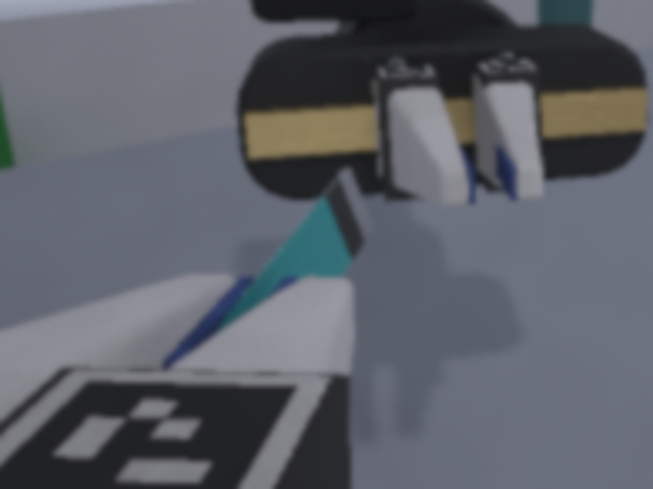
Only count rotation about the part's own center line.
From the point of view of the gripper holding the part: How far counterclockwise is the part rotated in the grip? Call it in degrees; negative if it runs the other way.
19

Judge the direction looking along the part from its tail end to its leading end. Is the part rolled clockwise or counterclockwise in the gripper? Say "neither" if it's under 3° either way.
counterclockwise

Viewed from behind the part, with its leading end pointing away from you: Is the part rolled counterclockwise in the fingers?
yes
